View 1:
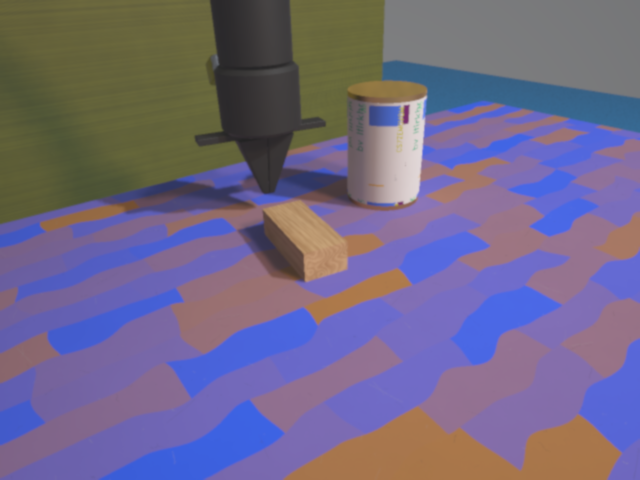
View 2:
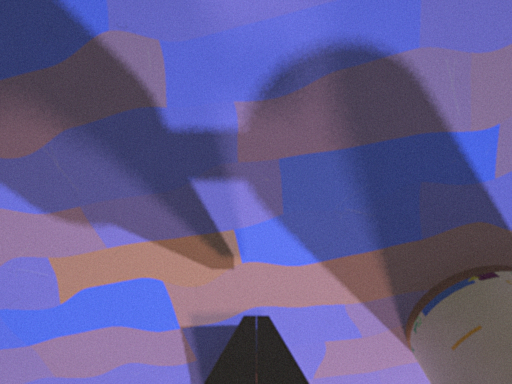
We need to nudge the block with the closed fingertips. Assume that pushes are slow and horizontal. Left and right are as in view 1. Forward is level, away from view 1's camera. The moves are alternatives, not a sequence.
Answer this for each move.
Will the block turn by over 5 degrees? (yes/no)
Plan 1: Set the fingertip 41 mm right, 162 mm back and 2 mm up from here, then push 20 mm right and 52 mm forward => yes
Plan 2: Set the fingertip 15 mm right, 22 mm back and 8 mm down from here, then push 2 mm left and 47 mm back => yes
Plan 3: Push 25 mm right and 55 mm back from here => no
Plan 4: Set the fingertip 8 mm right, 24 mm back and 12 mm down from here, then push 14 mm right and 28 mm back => no
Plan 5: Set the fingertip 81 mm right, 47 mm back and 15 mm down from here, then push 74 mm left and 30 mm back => yes
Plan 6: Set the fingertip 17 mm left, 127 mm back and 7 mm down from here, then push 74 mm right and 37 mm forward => yes
